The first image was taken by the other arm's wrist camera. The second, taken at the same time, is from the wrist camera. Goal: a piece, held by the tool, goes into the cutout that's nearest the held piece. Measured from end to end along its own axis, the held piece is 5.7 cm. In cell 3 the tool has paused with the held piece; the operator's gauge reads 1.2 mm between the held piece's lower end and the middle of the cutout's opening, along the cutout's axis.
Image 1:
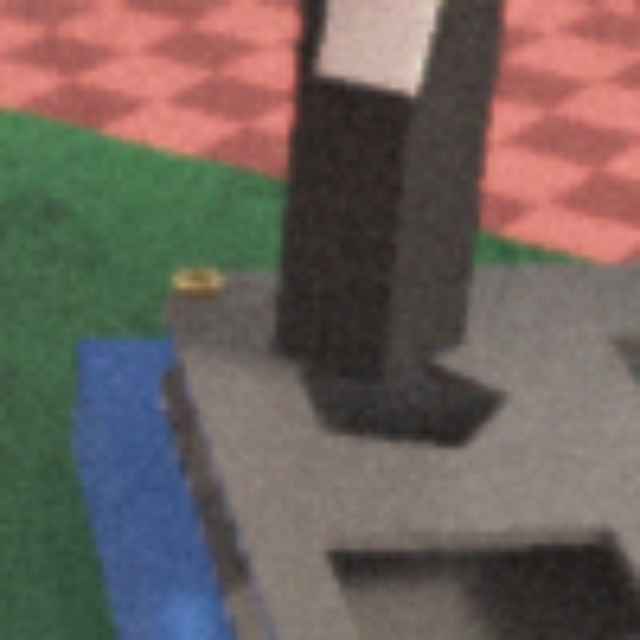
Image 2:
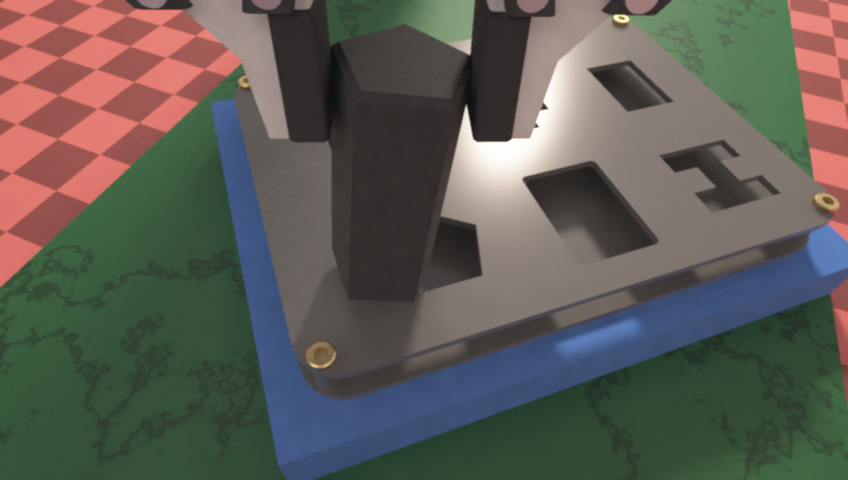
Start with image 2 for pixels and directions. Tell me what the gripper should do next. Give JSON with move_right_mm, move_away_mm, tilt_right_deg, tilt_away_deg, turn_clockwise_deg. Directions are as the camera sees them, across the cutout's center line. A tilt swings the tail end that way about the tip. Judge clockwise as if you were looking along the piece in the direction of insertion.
{"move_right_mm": 13.2, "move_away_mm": 7.0, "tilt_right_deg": -5, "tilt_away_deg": -1, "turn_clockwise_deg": -18}
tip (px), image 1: (361, 340)
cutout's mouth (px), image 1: (400, 399)
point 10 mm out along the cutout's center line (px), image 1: (408, 328)
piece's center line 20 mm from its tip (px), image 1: (374, 204)
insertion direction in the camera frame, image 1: [0.03, 0.87, 0.50]
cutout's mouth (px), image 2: (435, 249)
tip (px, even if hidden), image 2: (381, 267)
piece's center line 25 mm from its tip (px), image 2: (390, 196)
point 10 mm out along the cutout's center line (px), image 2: (437, 223)
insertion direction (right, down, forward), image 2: [-0.04, 0.63, 0.78]
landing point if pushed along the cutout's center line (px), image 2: (381, 269)
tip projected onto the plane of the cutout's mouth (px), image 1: (360, 348)

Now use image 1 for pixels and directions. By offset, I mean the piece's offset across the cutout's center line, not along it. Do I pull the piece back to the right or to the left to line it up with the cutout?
right

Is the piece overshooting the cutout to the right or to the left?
left
